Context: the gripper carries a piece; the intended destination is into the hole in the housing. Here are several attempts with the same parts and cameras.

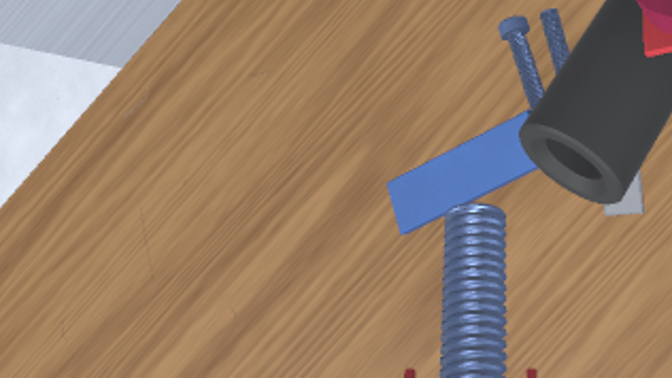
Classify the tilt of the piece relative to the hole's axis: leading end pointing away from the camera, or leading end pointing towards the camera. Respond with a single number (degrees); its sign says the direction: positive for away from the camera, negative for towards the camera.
8

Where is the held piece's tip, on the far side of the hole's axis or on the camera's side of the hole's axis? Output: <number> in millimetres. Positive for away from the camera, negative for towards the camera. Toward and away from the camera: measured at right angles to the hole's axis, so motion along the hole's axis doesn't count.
-2.0

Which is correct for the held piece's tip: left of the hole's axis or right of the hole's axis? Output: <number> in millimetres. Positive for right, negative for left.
-6.7

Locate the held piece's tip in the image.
(475, 214)

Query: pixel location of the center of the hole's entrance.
(568, 166)

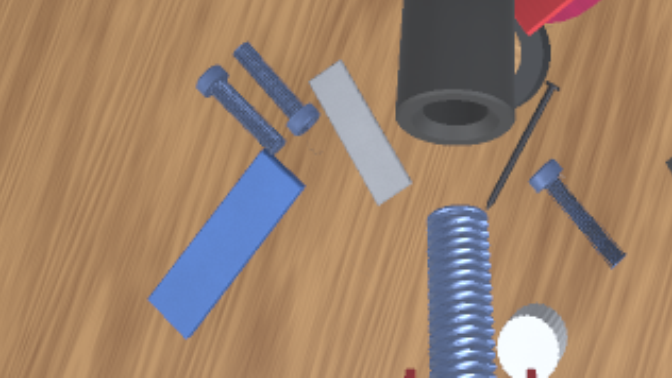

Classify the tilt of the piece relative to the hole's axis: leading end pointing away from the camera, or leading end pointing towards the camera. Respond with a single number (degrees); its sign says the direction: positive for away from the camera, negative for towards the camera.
2

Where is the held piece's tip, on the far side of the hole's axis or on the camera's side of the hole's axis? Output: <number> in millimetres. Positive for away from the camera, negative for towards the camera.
1.3

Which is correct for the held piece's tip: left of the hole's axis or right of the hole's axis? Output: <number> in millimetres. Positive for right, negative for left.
0.6

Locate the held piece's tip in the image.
(457, 217)

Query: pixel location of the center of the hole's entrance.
(455, 120)

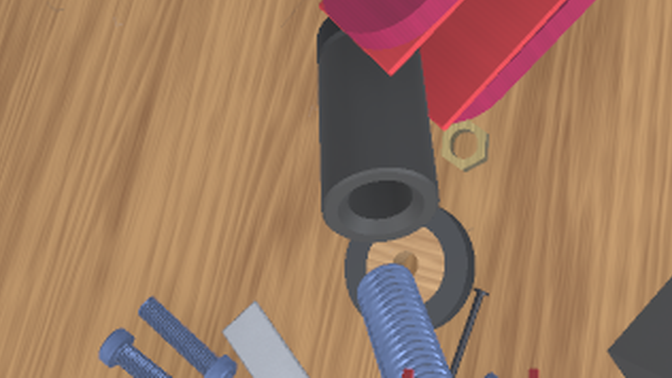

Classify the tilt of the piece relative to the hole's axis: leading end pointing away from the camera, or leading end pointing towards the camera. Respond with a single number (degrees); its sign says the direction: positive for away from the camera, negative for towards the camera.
17

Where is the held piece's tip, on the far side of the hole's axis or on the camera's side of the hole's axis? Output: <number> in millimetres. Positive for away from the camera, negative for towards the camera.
5.6

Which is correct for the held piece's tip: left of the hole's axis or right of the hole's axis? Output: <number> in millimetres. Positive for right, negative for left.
-0.3

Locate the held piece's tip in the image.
(385, 287)

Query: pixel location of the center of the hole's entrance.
(381, 208)

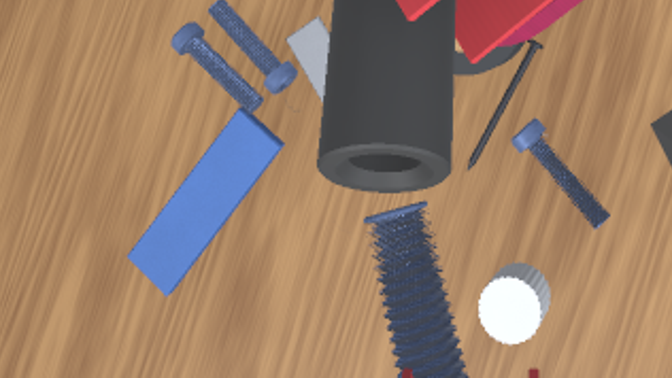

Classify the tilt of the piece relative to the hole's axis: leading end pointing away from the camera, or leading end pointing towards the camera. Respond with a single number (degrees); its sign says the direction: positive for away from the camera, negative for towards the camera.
-18

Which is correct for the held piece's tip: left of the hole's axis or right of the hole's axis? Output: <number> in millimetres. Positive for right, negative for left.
1.5

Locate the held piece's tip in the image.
(395, 209)

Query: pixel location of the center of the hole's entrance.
(384, 171)

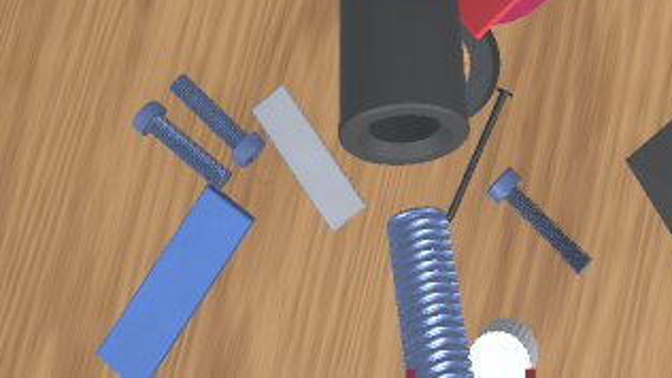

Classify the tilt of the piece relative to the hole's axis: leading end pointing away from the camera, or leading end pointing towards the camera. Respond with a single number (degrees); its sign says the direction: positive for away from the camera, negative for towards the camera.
1

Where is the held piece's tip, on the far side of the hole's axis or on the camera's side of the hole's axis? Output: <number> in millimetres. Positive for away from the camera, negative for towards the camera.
10.6

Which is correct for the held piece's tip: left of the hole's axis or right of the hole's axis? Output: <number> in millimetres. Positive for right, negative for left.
1.0

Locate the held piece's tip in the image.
(416, 219)

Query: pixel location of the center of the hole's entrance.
(404, 137)

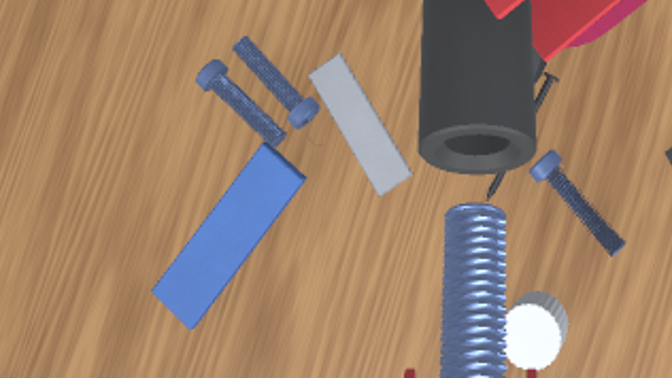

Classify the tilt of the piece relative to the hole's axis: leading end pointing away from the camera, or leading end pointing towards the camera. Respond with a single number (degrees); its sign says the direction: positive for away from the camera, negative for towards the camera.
2

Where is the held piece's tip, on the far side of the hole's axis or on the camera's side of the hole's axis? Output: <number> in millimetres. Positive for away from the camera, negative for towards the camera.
-4.1

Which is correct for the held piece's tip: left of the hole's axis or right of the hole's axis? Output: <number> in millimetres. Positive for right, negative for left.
-0.3

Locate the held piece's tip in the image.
(475, 214)

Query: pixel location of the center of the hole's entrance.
(477, 152)

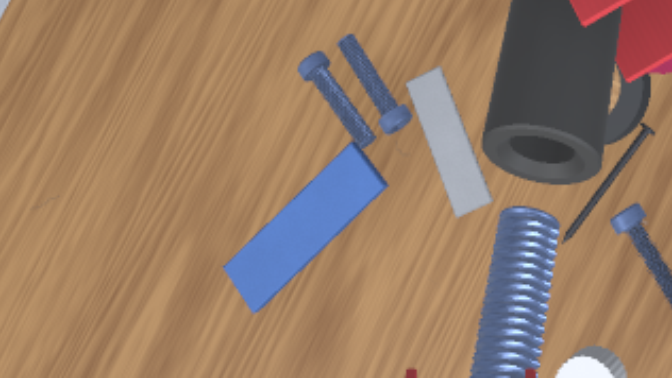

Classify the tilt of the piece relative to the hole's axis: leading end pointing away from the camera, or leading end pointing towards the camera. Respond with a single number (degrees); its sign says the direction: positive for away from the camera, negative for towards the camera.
0

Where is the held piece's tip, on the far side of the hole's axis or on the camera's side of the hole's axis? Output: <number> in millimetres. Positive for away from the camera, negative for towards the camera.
0.0

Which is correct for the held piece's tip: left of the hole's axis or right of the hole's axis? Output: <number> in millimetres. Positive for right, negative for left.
0.0

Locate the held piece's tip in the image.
(529, 219)

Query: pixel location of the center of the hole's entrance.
(540, 157)

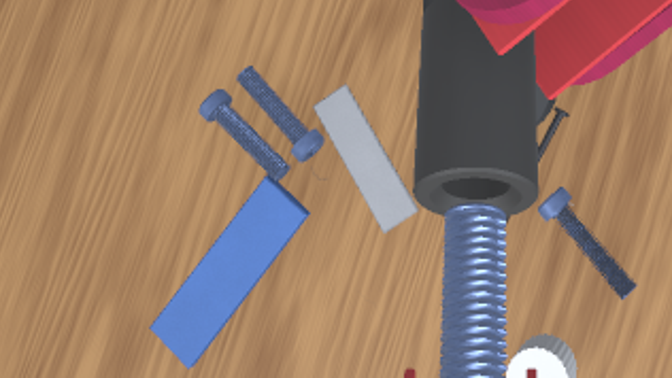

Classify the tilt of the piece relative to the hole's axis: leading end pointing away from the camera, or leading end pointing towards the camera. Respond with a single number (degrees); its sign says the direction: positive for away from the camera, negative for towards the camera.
0

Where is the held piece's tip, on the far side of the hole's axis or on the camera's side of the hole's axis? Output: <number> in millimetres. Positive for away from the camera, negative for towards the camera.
0.0

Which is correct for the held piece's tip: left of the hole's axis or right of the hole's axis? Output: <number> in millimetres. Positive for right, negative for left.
0.0

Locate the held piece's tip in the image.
(475, 214)

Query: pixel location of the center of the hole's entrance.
(475, 197)
